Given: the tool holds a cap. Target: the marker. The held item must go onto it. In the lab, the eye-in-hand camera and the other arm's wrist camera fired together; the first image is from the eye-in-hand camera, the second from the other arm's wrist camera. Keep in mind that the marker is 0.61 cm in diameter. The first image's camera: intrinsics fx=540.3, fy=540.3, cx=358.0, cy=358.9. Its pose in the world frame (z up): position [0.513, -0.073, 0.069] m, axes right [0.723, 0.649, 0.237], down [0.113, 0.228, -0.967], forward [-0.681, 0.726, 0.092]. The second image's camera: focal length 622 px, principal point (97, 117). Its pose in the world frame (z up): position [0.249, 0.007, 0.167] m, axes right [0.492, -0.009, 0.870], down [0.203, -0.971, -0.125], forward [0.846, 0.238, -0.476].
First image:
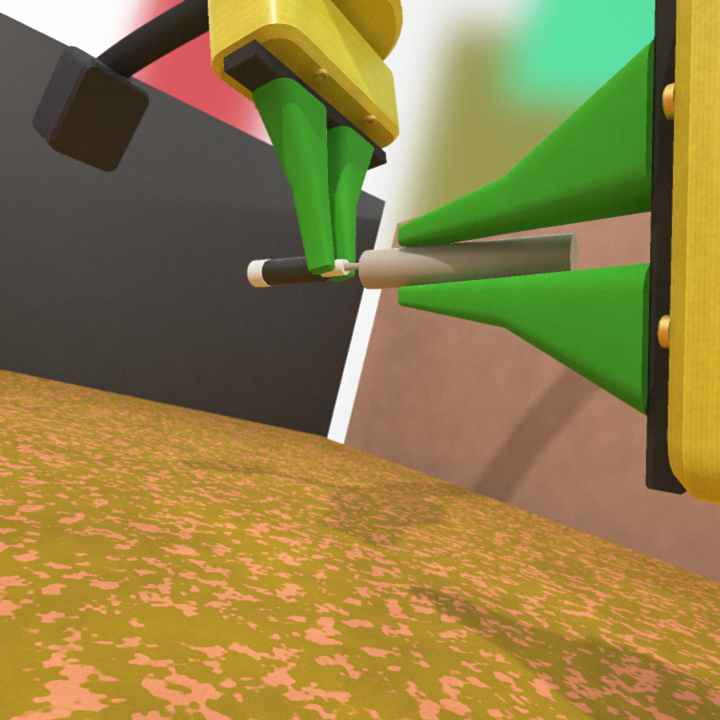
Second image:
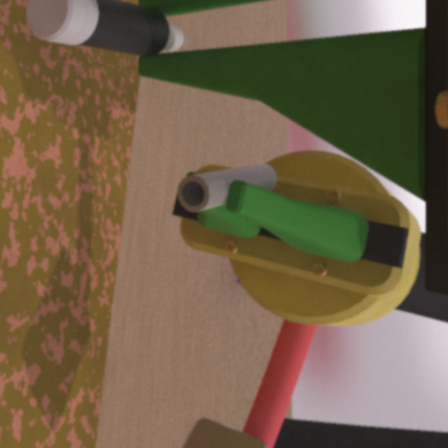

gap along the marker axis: 0.027 m
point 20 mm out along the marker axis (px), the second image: (222, 50)
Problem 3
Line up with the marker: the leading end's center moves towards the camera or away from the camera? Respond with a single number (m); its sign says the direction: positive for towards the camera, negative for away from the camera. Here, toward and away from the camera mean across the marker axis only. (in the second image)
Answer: 0.012
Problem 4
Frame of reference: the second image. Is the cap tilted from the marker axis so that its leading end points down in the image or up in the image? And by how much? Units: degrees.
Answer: down, 1.2°
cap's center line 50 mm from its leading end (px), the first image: (566, 257)
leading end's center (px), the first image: (367, 270)
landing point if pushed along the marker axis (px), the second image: (142, 202)
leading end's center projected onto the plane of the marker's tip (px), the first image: (289, 275)
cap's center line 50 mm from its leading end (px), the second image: (260, 178)
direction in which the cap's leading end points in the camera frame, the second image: [-0.59, 0.01, -0.81]
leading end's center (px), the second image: (193, 193)
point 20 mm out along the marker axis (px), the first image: (411, 261)
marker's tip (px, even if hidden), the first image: (360, 265)
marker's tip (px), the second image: (186, 42)
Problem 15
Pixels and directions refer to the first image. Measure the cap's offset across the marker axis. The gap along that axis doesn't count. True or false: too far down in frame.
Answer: True
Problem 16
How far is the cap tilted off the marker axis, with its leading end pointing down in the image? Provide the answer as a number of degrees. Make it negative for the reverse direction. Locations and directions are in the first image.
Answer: -0.4
